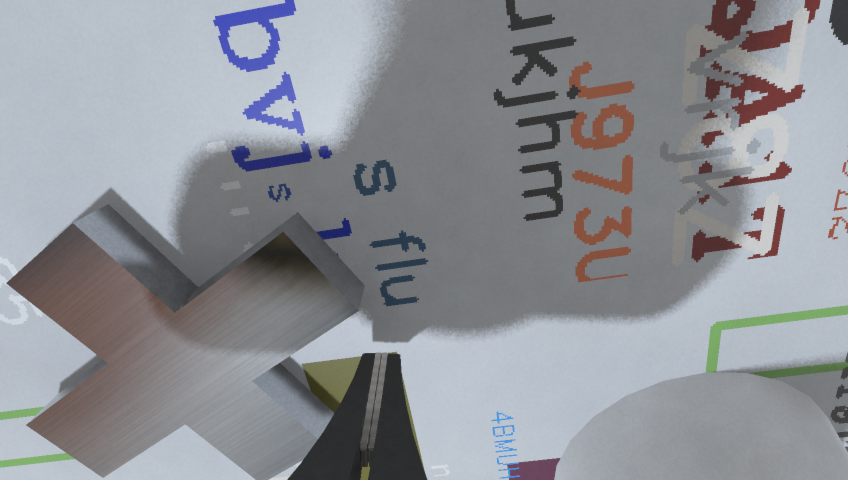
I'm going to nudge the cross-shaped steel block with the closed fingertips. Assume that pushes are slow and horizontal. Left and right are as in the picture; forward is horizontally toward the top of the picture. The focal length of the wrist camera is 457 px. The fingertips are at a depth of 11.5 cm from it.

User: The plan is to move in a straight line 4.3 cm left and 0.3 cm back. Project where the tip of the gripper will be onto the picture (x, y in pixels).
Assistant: (215, 368)

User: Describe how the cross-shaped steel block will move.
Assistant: It slides along with almost no turn.

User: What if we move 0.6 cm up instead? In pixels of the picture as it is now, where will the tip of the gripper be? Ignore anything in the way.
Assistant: (379, 375)
